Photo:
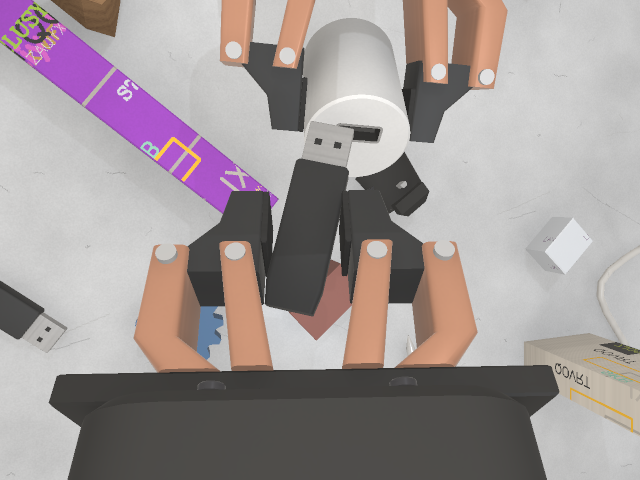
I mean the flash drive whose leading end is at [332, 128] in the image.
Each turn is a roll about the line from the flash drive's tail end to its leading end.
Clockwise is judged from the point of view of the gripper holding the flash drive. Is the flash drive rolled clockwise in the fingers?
No
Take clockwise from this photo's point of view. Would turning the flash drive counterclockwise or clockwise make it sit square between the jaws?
Clockwise
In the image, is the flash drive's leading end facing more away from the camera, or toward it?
Away
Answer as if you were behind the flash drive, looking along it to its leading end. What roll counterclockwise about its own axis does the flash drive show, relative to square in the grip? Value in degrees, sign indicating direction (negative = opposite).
+3
